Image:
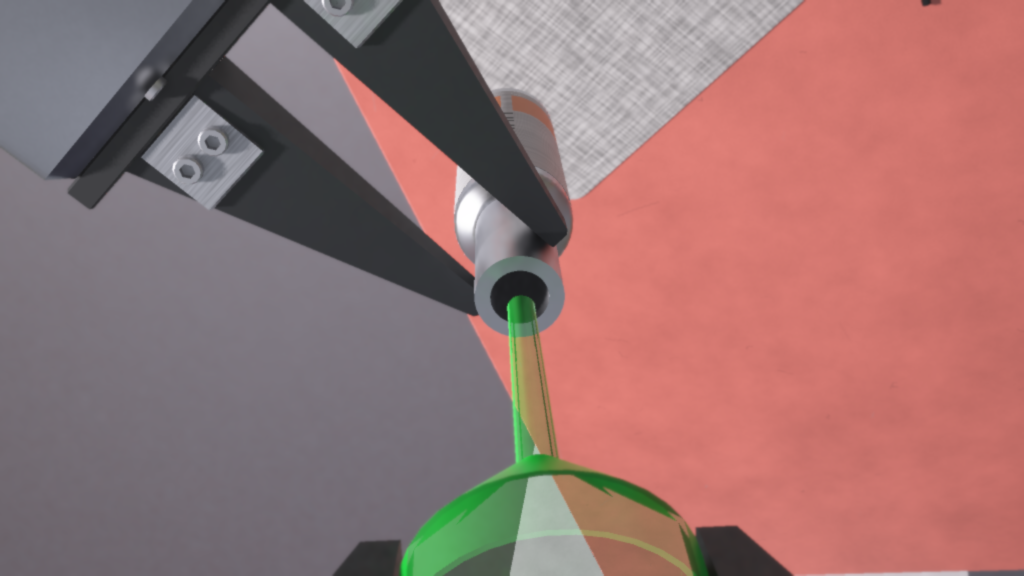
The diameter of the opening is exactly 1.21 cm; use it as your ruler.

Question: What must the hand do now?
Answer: Tilt the grasped funnel's rear end 3.3 deg toward the viewer, pivoting on its tip. Move the grasped funnel 4 mm away from the viewer. Then push it straight in.
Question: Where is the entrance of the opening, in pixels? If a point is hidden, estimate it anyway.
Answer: (519, 297)
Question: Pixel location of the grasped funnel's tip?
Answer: (521, 307)
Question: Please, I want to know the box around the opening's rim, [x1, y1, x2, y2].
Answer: [490, 270, 549, 323]
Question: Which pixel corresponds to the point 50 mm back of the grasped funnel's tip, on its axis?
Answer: (539, 478)
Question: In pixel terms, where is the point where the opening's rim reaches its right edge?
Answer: (549, 295)
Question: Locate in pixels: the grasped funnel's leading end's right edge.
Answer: (534, 306)
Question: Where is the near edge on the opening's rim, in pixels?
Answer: (517, 270)
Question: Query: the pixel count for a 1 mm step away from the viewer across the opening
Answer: 4.4
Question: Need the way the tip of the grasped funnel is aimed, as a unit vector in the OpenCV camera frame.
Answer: [-0.05, -0.48, 0.88]
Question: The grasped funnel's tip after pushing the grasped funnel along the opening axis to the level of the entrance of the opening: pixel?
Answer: (519, 281)
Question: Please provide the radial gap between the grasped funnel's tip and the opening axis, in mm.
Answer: 4 mm
